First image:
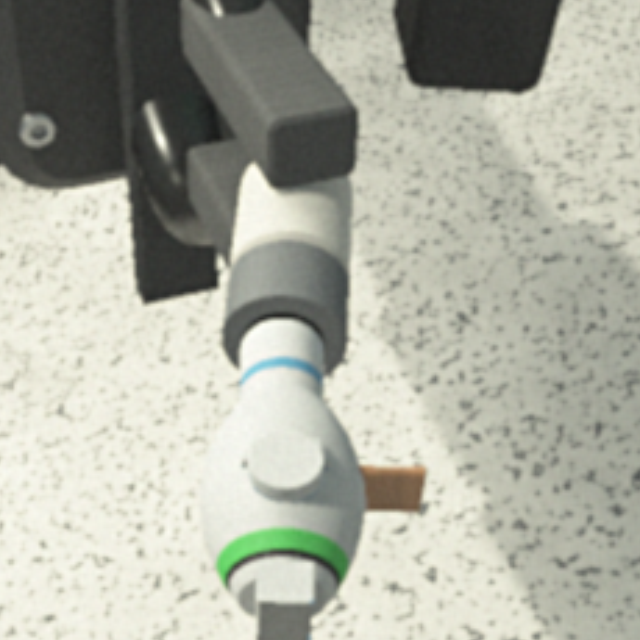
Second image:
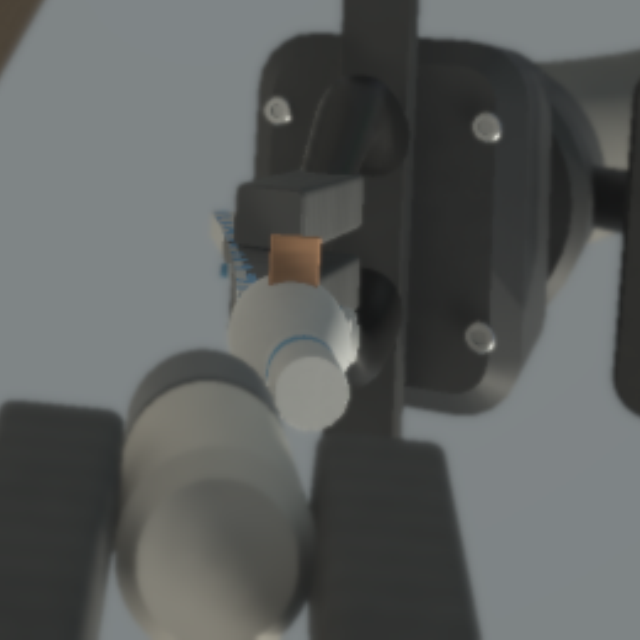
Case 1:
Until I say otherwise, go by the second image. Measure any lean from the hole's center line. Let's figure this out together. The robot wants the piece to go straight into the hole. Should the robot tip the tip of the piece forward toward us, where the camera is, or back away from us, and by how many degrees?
Forward toward us, 4 degrees.
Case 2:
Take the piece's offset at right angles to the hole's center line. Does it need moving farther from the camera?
No.
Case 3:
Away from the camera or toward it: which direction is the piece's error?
Away from the camera.
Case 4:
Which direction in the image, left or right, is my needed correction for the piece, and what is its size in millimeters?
Left, 9.4 mm
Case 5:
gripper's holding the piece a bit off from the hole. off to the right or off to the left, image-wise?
to the right
